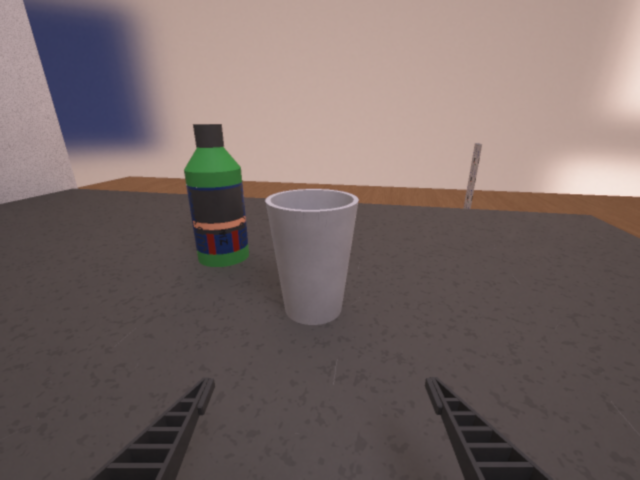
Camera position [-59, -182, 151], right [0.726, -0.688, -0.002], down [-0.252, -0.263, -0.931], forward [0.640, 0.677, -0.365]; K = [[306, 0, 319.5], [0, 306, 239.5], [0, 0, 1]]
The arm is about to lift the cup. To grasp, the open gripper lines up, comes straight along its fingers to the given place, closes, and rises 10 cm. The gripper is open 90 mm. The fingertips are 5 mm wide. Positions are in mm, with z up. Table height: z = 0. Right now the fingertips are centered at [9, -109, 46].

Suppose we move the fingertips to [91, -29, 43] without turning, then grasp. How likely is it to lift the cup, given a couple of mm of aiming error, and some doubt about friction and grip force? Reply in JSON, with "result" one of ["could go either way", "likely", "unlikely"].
{"result": "could go either way"}
